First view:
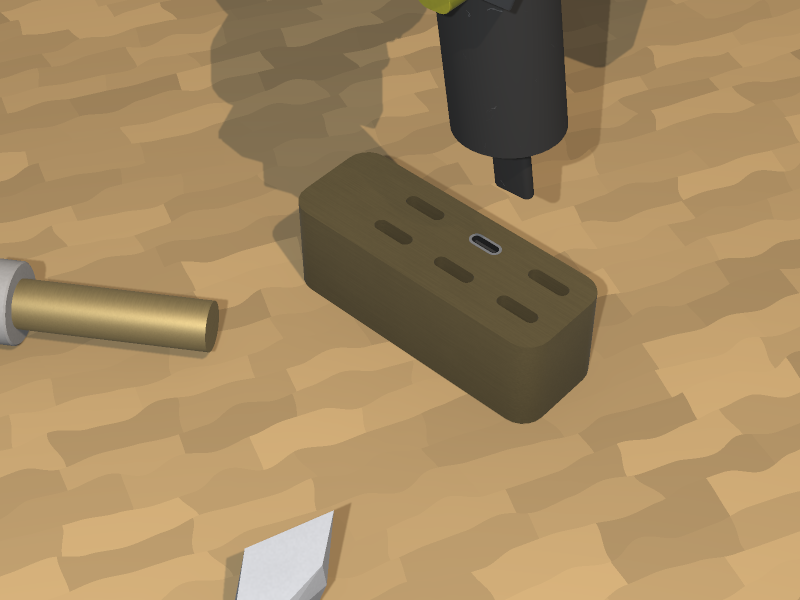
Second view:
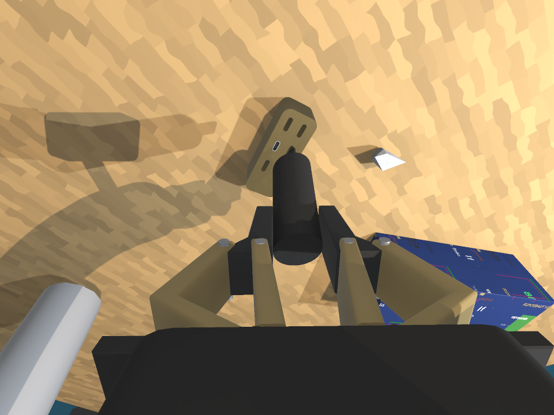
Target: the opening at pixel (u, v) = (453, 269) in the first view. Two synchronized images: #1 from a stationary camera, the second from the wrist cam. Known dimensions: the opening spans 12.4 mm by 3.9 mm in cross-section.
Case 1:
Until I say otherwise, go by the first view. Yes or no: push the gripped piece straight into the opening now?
No. Swing the gripped piece's back end 7° right and 3° closer to the camera, pivoting on its tip. Shift the gripped piece 14.4 mm left and 1.2 mm farther from the camera. Then push it straight in.

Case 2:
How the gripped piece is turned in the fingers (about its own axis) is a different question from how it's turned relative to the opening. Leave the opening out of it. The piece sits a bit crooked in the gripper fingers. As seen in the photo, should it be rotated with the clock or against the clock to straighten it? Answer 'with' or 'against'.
against

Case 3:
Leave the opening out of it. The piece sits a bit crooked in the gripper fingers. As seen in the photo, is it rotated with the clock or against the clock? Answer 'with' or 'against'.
with
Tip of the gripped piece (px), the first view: [514, 189]
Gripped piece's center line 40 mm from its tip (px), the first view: [502, 52]
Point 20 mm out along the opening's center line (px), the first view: [455, 212]
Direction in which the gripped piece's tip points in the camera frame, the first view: [0.12, 0.73, 0.67]
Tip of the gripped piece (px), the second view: [290, 153]
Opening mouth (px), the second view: [289, 152]
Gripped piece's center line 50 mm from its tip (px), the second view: [293, 198]
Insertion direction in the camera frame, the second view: [-0.04, -0.61, 0.79]
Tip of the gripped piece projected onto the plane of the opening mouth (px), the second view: [287, 136]
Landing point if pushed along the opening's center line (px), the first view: [509, 275]
